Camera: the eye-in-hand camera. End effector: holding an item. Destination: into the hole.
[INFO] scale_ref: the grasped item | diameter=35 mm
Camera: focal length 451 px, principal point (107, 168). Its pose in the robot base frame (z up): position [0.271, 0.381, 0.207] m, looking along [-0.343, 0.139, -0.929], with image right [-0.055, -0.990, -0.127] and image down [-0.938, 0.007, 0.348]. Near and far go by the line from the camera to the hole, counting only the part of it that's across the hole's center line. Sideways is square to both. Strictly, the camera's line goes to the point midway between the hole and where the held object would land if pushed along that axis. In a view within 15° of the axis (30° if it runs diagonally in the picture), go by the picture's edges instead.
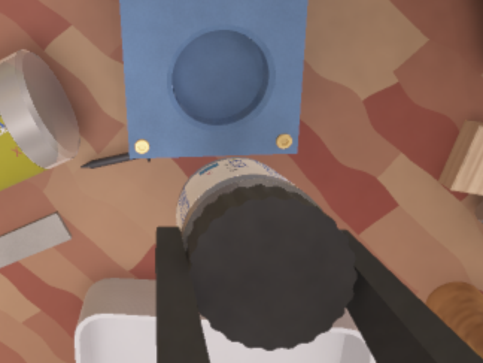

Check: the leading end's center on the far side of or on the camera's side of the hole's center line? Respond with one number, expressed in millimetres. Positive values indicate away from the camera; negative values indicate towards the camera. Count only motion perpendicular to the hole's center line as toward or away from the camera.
+30.3
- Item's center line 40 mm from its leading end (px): (261, 259)
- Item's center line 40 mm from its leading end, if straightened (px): (255, 288)

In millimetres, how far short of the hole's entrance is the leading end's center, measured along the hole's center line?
Unclear from nearly end-on: roughly 37 to 56 mm. A side view would help.

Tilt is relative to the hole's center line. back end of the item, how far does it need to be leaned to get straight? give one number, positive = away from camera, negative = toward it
+9.0°

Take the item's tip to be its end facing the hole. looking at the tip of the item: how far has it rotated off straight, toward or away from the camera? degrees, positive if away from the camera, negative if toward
+9.0°

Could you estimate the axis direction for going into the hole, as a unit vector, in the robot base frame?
[0.00, 0.00, -1.00]
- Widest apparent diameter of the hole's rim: 100 px
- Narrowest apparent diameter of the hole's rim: 93 px

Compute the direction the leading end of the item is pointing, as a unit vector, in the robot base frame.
[-0.18, 0.02, -0.98]
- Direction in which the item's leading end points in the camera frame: [0.11, -0.18, 0.98]

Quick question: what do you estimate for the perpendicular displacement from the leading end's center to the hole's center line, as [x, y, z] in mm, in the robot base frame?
[32.8, 0.0, 0.0]

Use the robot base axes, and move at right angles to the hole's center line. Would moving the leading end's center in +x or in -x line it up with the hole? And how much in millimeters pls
+x, 32.8 mm
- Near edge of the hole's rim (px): (202, 35)
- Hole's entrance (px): (220, 80)

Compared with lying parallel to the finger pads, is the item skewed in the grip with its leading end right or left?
Right
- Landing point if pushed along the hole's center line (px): (217, 161)

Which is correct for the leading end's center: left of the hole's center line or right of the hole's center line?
Left
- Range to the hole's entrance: 18.1 cm
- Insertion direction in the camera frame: [0.13, -0.35, 0.93]

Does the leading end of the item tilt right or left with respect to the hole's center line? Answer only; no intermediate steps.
Left

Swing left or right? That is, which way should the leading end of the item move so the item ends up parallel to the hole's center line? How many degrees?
Right, 5.1°
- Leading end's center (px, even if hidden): (232, 211)
